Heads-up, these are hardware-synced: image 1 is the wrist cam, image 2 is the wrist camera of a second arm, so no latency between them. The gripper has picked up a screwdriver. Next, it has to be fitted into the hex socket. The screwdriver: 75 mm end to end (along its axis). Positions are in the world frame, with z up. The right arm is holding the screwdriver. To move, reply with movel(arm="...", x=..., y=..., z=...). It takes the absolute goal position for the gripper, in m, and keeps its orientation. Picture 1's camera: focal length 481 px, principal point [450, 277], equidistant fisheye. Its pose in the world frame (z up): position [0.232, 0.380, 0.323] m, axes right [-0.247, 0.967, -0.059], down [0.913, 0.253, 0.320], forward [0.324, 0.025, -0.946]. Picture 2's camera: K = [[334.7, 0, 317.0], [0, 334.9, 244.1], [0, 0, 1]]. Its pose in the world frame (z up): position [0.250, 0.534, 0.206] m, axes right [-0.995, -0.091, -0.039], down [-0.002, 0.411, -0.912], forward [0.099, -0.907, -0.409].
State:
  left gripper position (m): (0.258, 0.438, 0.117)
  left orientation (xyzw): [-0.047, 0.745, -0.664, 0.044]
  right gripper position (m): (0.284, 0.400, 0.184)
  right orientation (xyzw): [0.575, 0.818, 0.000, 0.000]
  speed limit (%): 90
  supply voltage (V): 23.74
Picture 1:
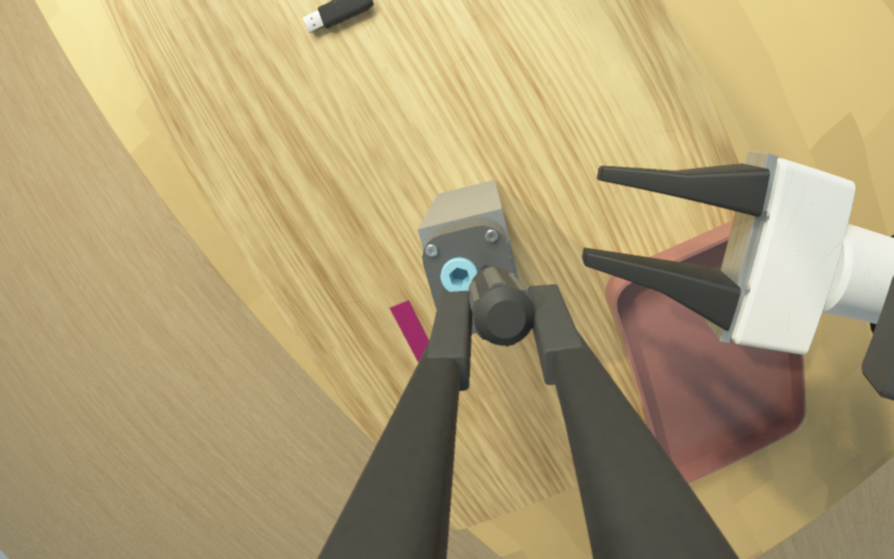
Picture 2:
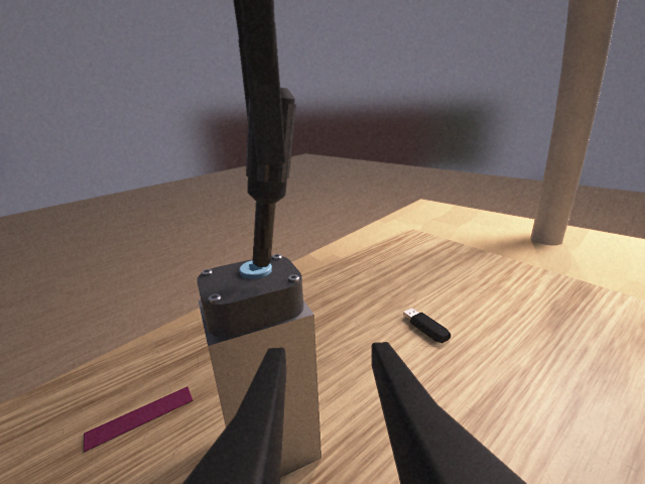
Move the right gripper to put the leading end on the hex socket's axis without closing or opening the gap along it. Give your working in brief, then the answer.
Now at (0.284, 0.400, 0.184)
Move by (0.006, -0.010, 0.000)
x: 0.284 + 0.006 = 0.290
y: 0.400 - 0.010 = 0.390
z: 0.184 + 0.000 = 0.184
Answer: movel(arm="right", x=0.290, y=0.390, z=0.184)
